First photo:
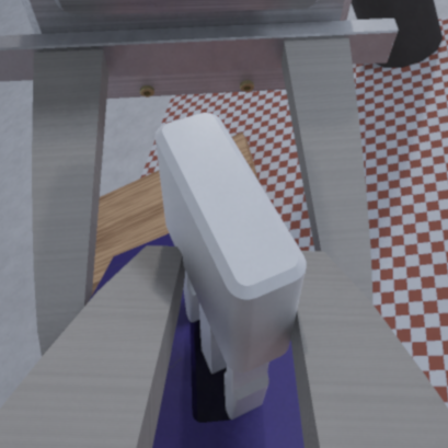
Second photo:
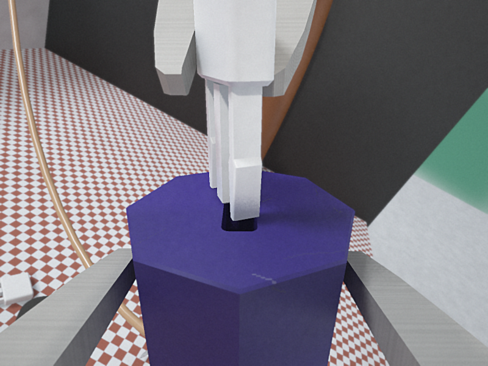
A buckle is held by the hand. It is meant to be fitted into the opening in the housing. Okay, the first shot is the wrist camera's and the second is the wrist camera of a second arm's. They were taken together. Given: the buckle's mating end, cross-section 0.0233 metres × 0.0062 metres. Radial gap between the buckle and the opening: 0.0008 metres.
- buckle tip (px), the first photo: (222, 355)
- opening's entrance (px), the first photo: (211, 348)
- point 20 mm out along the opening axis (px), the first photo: (208, 295)
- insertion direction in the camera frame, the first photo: [-0.01, 0.71, 0.70]
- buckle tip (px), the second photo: (232, 199)
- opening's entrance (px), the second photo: (239, 203)
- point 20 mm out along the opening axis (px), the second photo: (240, 122)
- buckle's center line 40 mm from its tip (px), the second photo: (229, 16)
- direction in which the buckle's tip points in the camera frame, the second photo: [0.00, 0.92, 0.39]
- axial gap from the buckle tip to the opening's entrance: 0.4 mm
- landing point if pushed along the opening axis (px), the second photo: (232, 200)
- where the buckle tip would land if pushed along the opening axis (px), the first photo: (222, 356)

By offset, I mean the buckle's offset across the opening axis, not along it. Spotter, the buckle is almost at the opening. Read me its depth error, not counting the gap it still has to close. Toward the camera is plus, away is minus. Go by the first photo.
+1.6 mm

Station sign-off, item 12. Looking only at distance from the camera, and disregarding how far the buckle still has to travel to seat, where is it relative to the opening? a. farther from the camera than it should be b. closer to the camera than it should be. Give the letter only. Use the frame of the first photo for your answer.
b

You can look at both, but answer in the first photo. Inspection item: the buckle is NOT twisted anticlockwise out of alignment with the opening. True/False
False

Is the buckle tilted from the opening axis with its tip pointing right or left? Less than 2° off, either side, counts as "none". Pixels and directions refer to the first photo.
none

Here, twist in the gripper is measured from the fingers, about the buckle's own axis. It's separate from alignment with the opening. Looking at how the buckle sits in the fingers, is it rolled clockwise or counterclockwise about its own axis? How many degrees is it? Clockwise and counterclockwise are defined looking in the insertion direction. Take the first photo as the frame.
counterclockwise, 26°

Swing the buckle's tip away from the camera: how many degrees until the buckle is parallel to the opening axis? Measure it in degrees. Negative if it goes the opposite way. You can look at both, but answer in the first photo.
-1

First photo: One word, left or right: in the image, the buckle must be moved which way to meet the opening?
left

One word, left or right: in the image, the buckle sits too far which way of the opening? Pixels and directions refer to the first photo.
right
